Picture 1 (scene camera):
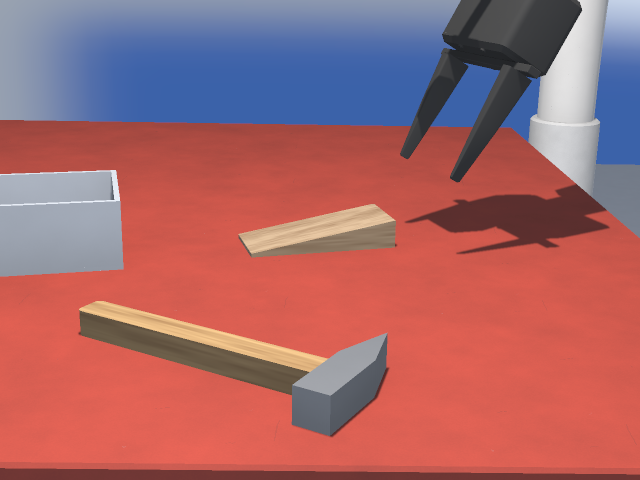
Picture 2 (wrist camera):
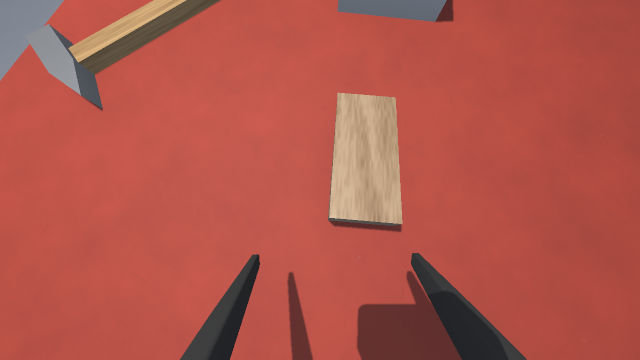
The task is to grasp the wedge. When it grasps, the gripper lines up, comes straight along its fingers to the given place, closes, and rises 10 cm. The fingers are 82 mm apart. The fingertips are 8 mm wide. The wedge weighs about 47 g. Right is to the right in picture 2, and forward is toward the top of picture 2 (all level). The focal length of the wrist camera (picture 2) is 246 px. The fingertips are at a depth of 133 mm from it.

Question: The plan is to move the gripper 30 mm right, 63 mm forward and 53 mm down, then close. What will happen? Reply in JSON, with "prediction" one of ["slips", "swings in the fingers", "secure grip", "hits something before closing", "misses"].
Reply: {"prediction": "secure grip"}

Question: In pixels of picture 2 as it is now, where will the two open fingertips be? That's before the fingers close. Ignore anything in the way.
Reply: (315, 173) and (416, 173)

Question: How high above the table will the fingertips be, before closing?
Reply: 9 mm

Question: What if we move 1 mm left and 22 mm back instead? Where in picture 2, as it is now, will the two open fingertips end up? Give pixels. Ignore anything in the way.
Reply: (254, 303) and (412, 302)

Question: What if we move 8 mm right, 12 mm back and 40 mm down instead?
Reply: (283, 274) and (403, 273)

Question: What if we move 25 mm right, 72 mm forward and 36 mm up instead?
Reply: (304, 103) and (478, 103)

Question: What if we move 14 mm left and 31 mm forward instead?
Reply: (238, 202) and (382, 201)
